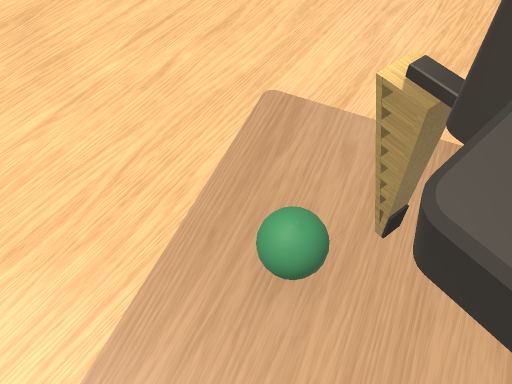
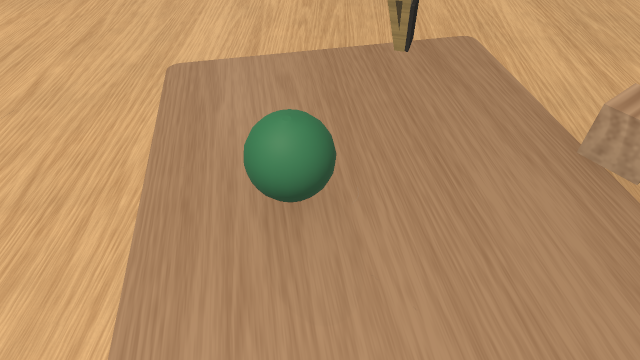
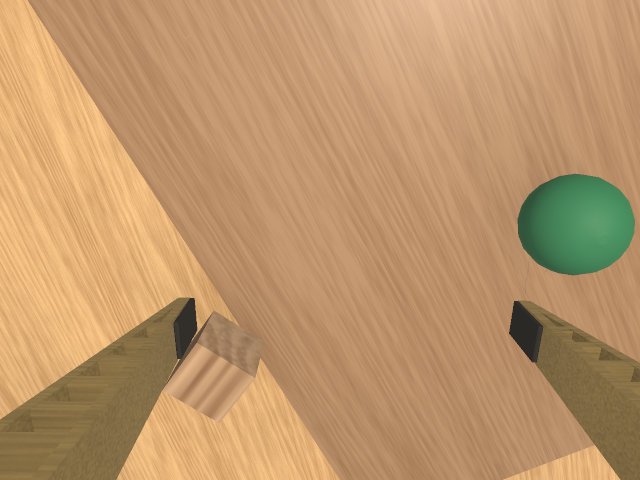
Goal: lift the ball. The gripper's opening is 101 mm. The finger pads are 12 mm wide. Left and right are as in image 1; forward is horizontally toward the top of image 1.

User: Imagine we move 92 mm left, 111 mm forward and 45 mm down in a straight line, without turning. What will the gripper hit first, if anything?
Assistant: The ball
